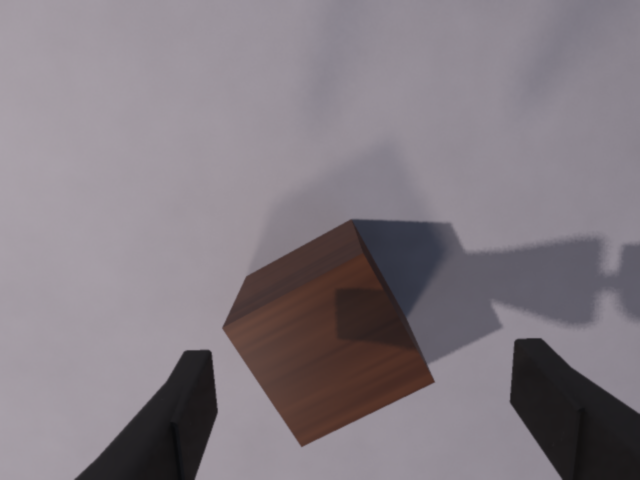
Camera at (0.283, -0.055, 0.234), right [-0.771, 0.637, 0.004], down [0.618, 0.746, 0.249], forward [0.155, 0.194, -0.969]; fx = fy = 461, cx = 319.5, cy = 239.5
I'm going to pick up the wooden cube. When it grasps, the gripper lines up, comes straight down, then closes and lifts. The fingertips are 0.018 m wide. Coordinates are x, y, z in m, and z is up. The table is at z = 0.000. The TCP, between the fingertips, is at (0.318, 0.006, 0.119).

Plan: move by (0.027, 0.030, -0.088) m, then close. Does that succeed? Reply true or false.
true
